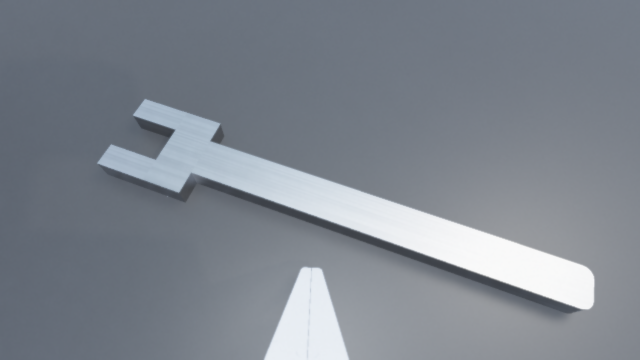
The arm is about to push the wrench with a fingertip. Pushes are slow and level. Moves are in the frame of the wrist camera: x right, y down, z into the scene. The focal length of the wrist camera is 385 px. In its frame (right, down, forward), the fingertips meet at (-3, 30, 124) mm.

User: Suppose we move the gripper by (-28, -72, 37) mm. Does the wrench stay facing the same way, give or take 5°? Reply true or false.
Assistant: false

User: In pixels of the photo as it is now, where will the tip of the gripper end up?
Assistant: (245, 79)

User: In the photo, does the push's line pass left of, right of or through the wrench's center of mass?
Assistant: Left of it
